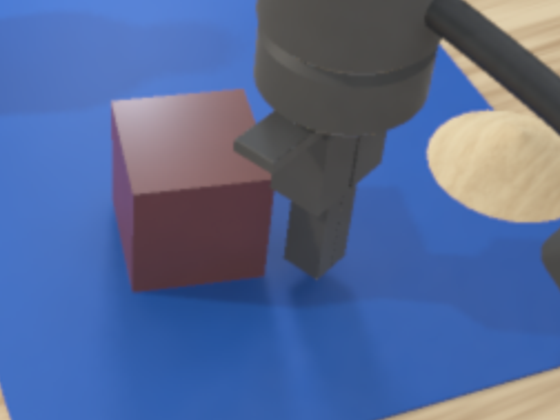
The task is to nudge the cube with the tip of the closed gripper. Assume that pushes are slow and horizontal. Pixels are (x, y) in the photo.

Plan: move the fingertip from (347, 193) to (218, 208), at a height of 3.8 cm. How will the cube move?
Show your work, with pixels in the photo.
In the photo, it goes mostly left.
The center of mass is at (188, 189). Projected to the push's height, it's at (189, 169).
The push's line passes below the center of mass.
Pushing left, below the center of mass, turns it clockwise.
Answer: It slides, and turns clockwise by about 35° (seen from above).
